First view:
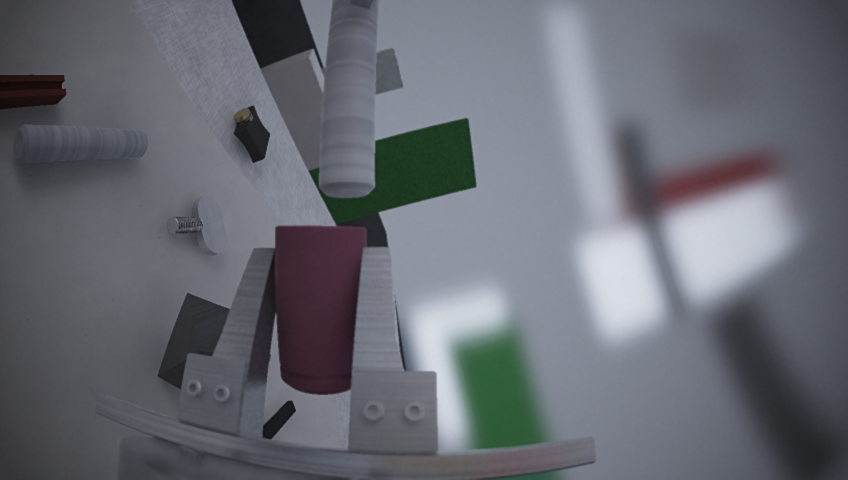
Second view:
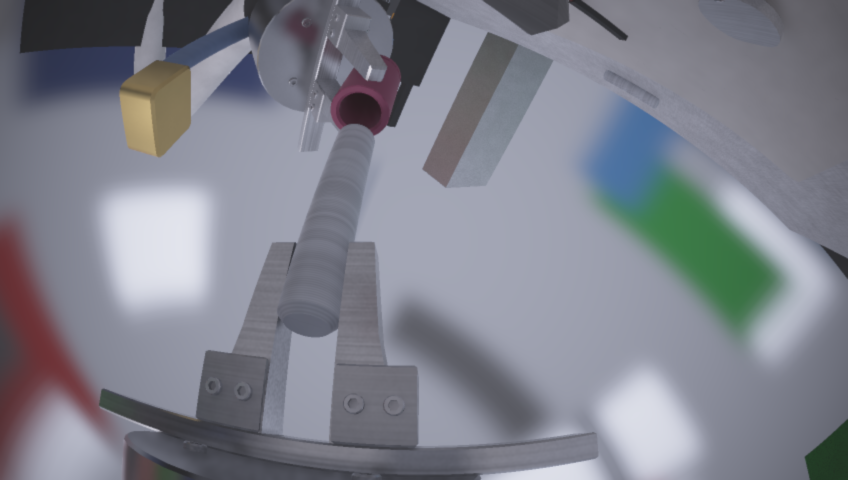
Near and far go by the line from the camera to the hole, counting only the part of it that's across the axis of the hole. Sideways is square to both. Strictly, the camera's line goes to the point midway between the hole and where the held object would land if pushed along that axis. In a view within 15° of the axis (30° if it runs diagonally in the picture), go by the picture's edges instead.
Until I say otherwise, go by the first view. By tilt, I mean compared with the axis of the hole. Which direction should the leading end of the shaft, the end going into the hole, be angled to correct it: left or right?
left

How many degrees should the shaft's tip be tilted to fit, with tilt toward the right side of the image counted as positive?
-2°

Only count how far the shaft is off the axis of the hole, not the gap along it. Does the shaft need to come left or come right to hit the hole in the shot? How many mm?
Left, 7 mm

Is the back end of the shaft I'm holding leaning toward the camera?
No.

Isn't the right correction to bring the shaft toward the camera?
Yes

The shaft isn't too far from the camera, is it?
Yes, it is.

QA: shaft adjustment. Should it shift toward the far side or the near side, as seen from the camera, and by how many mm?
Near side, 1 mm
